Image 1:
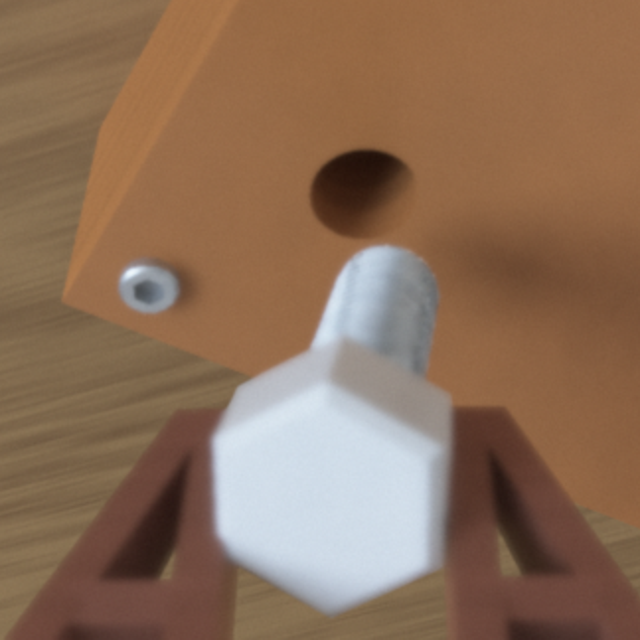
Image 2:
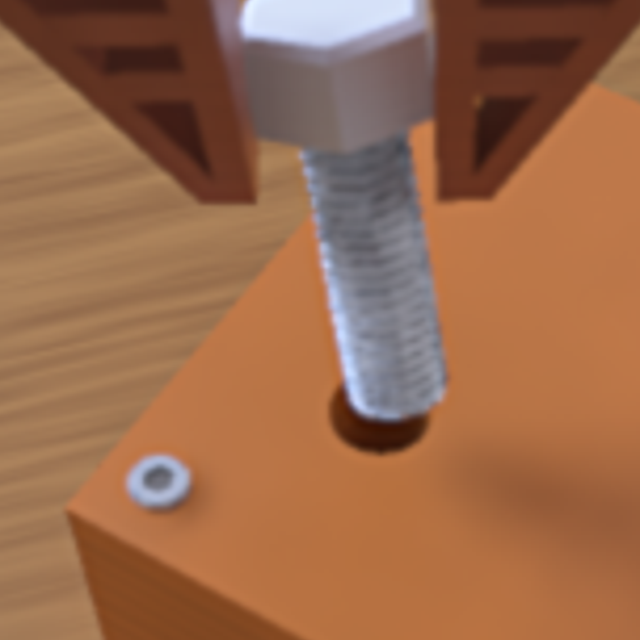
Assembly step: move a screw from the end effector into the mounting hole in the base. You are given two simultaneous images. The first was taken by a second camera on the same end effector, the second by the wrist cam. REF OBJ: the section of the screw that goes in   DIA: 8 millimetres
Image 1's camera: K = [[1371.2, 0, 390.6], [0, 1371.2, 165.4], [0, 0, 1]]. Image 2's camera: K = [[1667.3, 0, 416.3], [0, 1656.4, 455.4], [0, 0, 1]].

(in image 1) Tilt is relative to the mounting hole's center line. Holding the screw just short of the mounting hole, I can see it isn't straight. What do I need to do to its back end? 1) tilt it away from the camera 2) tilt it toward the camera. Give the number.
1
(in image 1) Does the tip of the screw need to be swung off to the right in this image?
No.
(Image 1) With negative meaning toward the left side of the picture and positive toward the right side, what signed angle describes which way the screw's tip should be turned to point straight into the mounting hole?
-7.9°
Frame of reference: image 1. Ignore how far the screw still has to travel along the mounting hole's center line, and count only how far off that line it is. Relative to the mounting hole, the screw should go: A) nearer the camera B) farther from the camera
A
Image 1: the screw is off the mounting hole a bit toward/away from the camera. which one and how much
away, 3.6 mm
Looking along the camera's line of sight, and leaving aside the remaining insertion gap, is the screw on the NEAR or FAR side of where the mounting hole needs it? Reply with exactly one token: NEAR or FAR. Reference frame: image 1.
FAR
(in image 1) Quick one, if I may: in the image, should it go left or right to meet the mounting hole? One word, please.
left
